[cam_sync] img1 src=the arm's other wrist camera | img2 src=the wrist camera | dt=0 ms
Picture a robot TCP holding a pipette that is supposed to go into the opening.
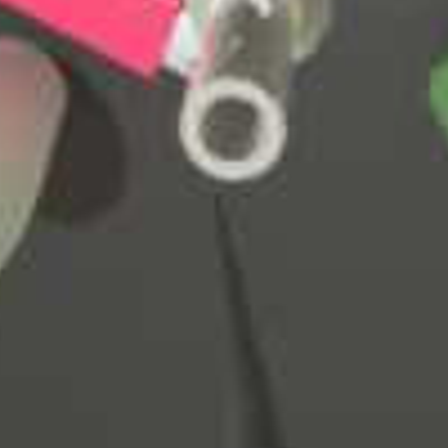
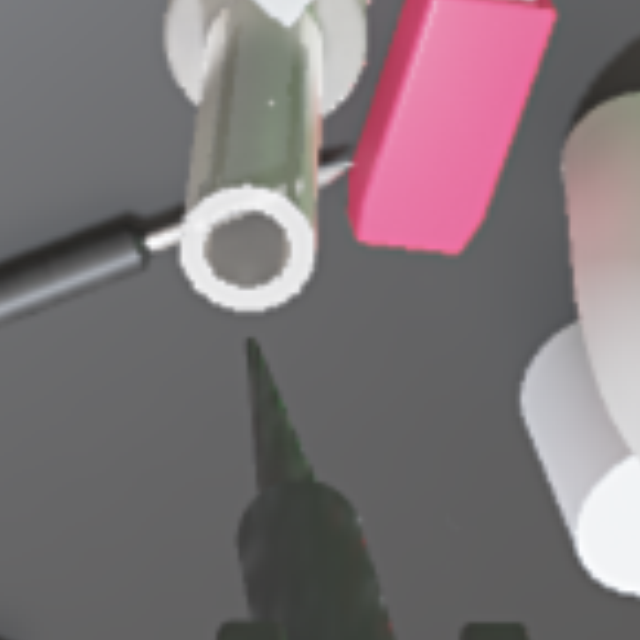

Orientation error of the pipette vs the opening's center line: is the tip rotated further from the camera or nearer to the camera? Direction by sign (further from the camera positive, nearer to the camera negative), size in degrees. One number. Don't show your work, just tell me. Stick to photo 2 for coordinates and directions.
10
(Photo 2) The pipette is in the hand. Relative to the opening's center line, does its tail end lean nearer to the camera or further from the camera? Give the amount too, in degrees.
10° nearer
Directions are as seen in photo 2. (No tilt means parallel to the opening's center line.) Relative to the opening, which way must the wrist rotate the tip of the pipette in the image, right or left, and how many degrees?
Right, 5 degrees
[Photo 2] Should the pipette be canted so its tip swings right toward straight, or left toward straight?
Right
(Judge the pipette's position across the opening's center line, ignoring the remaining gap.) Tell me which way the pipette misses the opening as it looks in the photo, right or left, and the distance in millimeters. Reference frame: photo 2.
Right, 1 millimeter
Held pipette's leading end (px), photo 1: [215, 197]
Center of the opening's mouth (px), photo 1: [232, 129]
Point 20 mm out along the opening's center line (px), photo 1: [220, 190]
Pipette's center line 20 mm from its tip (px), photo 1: [231, 291]
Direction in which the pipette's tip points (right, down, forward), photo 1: [-0.14, -0.66, 0.74]
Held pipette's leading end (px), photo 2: [251, 343]
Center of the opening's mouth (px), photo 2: [247, 249]
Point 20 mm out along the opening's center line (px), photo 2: [239, 340]
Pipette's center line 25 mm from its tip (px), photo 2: [271, 425]
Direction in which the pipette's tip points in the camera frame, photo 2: [-0.10, -0.35, 0.93]
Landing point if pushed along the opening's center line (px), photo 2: [258, 253]
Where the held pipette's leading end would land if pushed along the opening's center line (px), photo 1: [227, 137]
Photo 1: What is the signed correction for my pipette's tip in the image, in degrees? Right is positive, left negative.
10°
